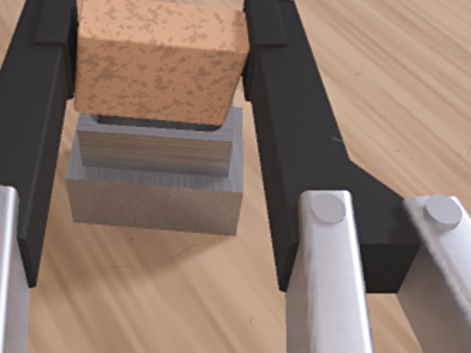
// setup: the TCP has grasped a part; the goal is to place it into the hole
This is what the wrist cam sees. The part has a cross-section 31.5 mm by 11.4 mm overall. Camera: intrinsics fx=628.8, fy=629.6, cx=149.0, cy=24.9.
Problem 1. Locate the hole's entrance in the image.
[157, 104]

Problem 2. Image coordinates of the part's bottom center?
[150, 97]

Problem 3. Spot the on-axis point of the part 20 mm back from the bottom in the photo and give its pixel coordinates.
[163, 32]

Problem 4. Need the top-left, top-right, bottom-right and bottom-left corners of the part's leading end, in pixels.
[78, 70], [222, 83], [225, 126], [72, 112]

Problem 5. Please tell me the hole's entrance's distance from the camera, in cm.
17.5 cm

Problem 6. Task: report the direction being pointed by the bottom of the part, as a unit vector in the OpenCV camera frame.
[-0.12, 0.70, 0.71]

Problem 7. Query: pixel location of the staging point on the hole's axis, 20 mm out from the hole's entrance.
[157, 54]

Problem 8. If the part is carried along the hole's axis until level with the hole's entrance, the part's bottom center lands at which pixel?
[151, 182]

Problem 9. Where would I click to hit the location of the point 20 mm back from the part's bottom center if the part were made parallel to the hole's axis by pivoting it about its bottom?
[149, 30]

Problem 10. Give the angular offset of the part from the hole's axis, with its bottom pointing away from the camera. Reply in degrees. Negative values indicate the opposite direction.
1.2

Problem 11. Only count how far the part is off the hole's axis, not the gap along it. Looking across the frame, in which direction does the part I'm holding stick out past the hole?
To the left.

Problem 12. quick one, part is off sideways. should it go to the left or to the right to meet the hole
to the right

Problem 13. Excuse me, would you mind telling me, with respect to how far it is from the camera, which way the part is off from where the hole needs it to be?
Too near the camera

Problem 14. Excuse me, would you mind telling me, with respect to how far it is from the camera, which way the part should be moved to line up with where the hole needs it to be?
Farther from the camera

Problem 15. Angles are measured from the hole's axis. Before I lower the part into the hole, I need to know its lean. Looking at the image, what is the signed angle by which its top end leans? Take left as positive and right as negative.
-7.6°

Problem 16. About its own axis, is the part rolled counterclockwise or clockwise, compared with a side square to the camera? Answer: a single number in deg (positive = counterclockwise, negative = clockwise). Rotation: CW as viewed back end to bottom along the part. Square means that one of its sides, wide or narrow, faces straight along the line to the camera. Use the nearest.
7.8
